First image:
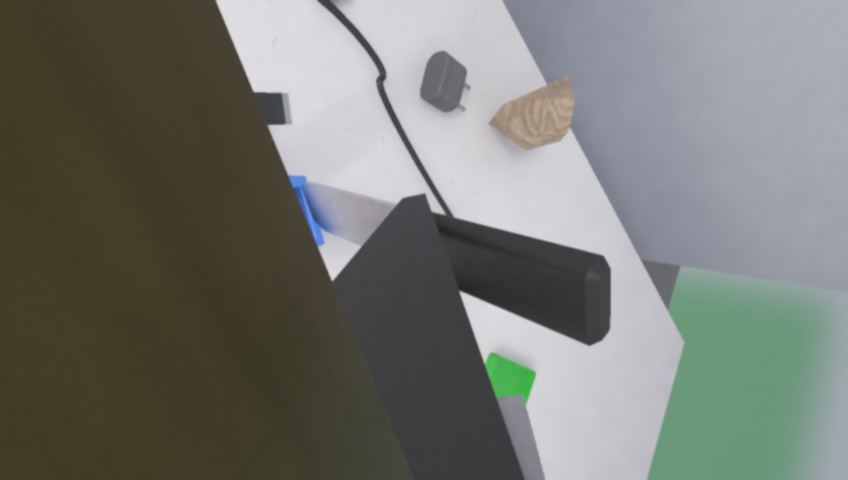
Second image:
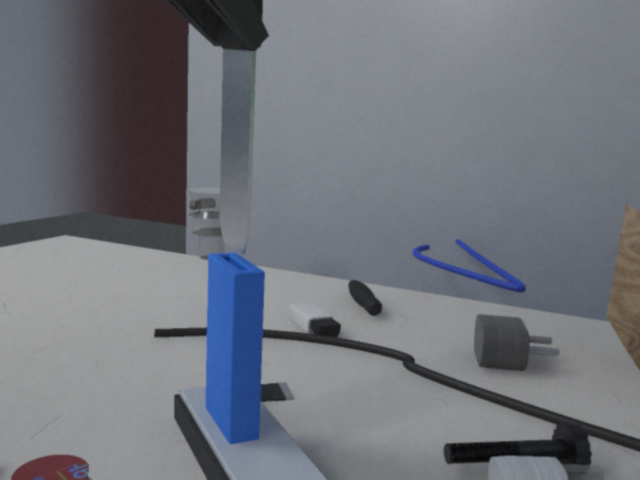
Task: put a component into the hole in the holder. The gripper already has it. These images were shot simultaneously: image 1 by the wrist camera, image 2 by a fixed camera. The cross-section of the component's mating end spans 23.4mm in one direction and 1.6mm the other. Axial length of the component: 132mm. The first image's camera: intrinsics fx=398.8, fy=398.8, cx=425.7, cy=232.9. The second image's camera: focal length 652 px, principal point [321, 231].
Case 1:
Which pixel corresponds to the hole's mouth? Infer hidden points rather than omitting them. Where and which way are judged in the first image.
[304, 214]

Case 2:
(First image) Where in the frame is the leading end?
[308, 203]

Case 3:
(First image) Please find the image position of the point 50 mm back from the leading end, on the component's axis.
[374, 226]

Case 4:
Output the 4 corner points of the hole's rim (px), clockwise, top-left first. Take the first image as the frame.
[293, 189], [300, 186], [315, 239], [308, 242]

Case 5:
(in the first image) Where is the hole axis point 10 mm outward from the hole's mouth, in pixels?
[315, 217]

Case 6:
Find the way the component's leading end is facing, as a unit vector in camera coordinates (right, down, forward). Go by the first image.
[-0.68, -0.21, 0.70]

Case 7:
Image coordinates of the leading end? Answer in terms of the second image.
[233, 248]

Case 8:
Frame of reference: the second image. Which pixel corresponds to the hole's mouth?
[235, 262]

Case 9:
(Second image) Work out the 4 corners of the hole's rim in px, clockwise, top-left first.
[220, 255], [229, 254], [251, 269], [241, 270]

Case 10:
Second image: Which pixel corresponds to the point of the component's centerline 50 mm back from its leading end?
[237, 116]

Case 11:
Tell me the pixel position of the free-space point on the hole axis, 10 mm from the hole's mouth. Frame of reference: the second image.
[235, 235]

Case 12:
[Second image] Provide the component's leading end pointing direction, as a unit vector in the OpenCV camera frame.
[-0.06, 0.96, 0.26]

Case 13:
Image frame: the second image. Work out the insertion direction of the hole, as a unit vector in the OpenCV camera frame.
[-0.05, 0.98, 0.17]

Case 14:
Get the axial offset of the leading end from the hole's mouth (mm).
4.2 mm

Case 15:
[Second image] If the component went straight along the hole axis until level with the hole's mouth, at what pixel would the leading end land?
[233, 258]

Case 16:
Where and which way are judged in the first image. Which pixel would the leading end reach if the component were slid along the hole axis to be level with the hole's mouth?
[303, 203]

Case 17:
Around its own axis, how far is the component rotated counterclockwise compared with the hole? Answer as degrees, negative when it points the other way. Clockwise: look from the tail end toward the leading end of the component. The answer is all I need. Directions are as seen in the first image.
8

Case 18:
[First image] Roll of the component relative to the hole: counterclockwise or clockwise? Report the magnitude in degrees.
Counterclockwise, 8°

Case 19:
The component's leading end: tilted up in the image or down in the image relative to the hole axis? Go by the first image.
Up

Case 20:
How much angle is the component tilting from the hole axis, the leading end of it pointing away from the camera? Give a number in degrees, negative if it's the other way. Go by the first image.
-1

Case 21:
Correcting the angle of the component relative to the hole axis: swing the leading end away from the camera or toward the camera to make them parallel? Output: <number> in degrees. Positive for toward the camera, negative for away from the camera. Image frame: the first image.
-1

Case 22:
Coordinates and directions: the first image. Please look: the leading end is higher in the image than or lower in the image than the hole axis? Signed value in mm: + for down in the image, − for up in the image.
-5.2

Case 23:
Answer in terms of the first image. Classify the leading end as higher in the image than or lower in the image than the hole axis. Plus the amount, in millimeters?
Higher, 5.2 mm

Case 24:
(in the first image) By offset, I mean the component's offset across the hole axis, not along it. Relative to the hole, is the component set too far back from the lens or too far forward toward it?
Too far forward toward the lens, 1.5 mm.

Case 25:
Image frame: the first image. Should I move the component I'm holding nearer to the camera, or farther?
I should move it farther.
